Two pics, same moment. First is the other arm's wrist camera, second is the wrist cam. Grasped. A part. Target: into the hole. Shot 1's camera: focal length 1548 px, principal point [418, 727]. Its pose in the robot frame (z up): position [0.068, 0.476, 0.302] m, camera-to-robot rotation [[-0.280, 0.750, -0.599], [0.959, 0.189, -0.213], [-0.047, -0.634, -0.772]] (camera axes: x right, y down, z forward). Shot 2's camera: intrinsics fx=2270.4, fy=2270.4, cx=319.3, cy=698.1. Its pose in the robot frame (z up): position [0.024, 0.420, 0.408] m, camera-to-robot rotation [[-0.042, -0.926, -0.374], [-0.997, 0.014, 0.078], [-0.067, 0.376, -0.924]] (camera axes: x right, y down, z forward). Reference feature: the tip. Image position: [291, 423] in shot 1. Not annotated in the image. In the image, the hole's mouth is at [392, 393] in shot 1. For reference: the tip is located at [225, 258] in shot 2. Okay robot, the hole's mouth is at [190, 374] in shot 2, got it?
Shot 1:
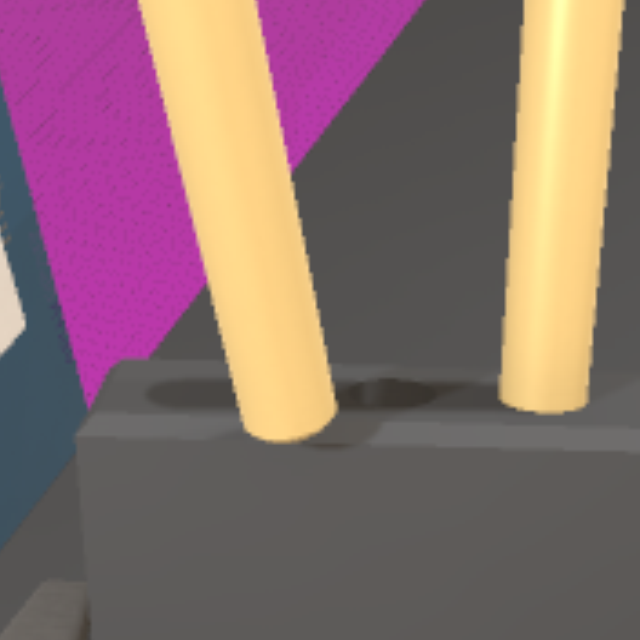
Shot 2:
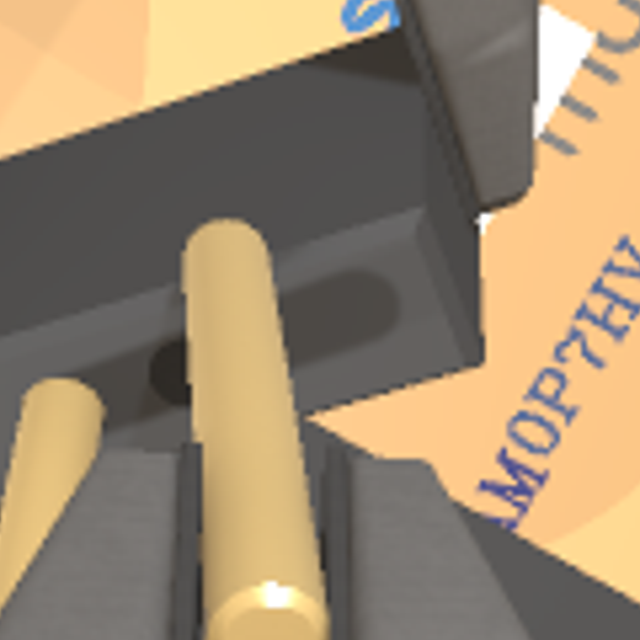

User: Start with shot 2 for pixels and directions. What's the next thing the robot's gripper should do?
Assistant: Tilt the part's back end 4° left and 15° to the far side, pivoting on its tip. Shift the part 1.8 mm left and 11.8 mm to the far side. Then slide it straight in.
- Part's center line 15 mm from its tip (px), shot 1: [246, 220]
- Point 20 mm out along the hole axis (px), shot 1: [399, 114]
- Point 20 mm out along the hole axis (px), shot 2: [172, 526]
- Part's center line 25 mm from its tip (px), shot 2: [238, 371]
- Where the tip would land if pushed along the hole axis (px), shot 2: [226, 253]
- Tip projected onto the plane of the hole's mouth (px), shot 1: [291, 433]
